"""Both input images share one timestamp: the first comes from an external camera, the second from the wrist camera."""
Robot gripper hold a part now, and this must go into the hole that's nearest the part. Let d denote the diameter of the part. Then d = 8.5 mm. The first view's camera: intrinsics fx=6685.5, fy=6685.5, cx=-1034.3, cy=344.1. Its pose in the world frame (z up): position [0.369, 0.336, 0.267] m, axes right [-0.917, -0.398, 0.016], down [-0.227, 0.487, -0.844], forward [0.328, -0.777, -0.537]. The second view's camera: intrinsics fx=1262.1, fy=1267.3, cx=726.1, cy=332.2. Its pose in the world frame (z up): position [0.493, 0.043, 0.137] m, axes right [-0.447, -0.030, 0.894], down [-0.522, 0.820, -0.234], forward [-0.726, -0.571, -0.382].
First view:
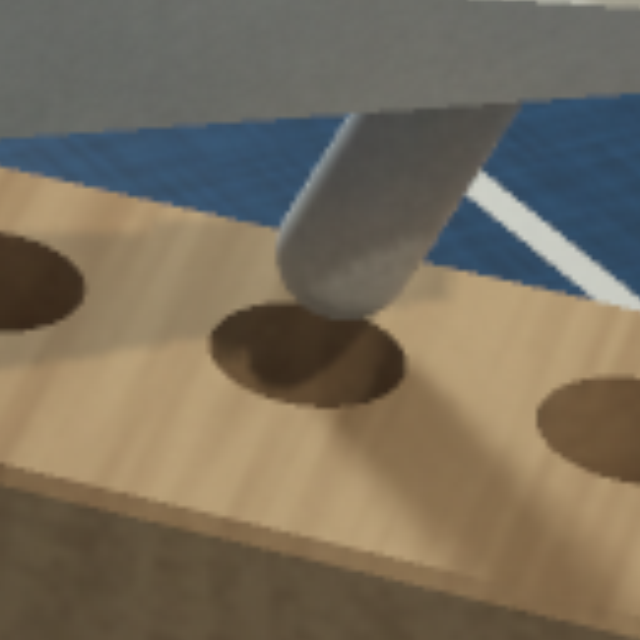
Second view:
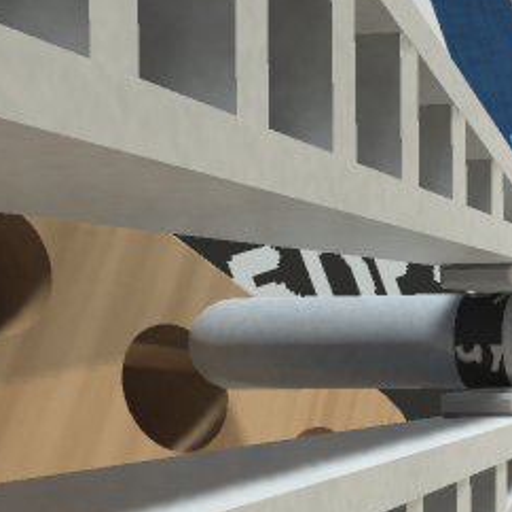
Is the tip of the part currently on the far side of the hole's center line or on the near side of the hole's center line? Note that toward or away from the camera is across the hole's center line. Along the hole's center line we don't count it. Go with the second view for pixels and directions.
Far side
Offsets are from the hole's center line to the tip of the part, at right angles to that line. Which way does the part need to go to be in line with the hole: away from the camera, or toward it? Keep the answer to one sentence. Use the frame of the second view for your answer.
It needs to go toward the camera.
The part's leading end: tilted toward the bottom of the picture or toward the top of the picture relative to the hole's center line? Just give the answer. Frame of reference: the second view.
Up
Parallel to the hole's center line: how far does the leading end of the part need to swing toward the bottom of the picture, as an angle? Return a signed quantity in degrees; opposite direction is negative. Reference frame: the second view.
15.2
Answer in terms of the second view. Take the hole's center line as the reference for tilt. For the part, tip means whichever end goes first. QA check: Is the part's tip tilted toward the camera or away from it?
The tip is tilted 13.1° toward the camera.
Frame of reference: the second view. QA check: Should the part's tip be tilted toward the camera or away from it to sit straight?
The tip should be tilted 13.1° away from the camera.
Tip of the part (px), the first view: (315, 299)
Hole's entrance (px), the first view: (307, 354)
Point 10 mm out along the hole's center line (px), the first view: (328, 216)
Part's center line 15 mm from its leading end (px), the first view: (425, 125)
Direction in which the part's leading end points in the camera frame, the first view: [-0.31, 0.70, 0.64]
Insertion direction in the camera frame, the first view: [-0.02, 0.84, 0.54]
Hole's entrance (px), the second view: (177, 387)
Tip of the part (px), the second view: (195, 344)
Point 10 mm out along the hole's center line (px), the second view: (258, 363)
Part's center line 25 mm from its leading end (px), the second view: (452, 340)
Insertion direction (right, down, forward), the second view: [-0.89, 0.23, 0.38]
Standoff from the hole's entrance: 2 mm
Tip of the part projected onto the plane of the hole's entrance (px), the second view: (183, 348)
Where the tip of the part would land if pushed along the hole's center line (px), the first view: (312, 320)
